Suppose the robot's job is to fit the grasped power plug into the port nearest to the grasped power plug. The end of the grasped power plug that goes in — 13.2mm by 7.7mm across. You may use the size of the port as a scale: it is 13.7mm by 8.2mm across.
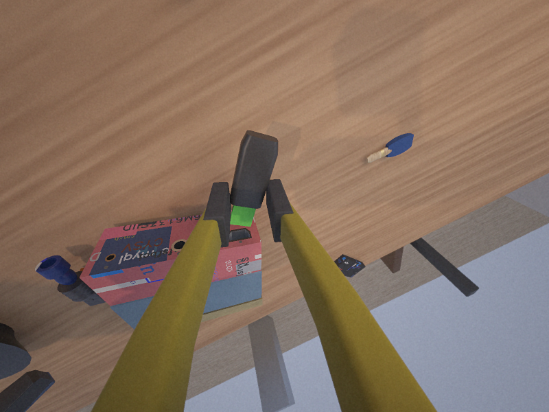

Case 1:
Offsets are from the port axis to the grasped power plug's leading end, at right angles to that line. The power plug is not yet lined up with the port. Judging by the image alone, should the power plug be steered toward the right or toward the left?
Toward the left
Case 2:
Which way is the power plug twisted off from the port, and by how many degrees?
Clockwise, 8.4°
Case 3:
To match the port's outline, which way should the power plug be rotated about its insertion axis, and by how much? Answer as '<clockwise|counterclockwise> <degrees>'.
counterclockwise 8.4
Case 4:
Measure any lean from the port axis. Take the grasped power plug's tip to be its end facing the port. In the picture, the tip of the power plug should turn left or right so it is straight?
right
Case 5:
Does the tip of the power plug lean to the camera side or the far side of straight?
It leans to the camera side, by 1.5°.
